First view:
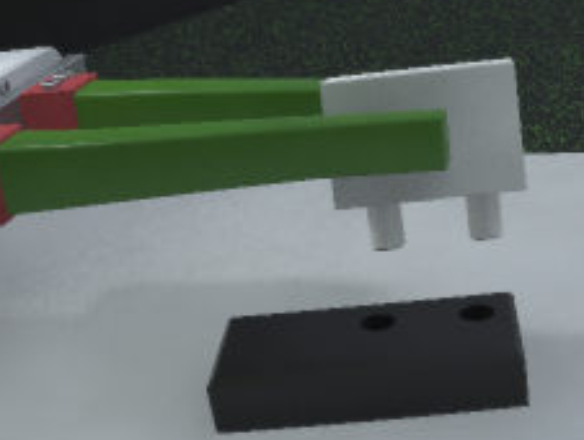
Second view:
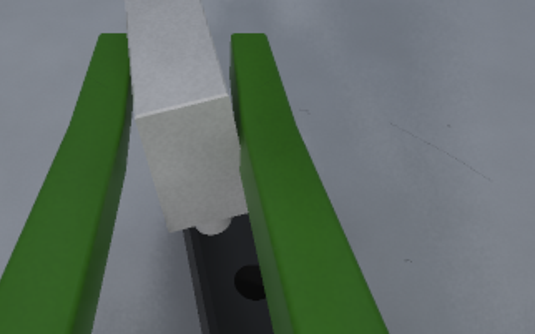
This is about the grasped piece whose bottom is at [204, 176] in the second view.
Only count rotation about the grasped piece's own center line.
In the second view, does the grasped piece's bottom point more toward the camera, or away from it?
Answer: away

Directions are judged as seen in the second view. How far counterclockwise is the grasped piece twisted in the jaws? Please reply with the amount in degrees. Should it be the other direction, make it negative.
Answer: 7
